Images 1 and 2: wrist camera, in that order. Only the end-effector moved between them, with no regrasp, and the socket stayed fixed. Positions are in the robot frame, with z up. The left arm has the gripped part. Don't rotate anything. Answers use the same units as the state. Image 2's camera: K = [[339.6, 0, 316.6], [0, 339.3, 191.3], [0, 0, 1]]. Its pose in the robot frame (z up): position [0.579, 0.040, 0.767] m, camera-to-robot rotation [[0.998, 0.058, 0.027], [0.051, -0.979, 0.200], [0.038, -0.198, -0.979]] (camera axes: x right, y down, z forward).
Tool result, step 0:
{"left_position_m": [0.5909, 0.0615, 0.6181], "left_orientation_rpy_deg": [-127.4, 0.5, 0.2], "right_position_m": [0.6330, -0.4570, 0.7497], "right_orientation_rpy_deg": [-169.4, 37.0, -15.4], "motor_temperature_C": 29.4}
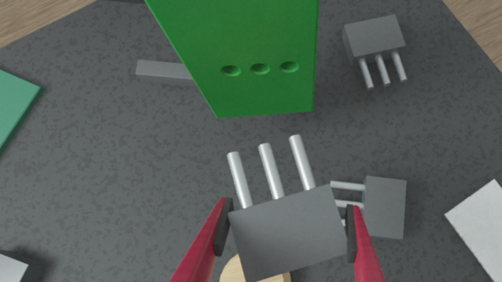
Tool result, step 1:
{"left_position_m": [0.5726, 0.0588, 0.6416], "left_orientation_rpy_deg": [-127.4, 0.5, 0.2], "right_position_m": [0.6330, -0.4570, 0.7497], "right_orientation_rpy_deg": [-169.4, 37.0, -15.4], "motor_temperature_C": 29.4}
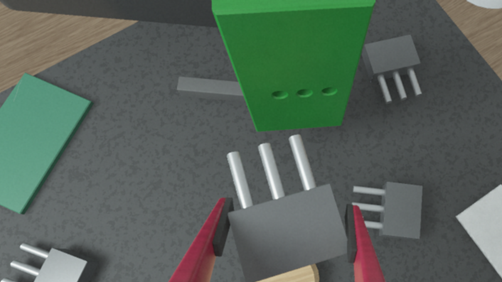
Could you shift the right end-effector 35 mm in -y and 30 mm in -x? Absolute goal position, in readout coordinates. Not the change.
[0.6030, -0.4920, 0.7497]
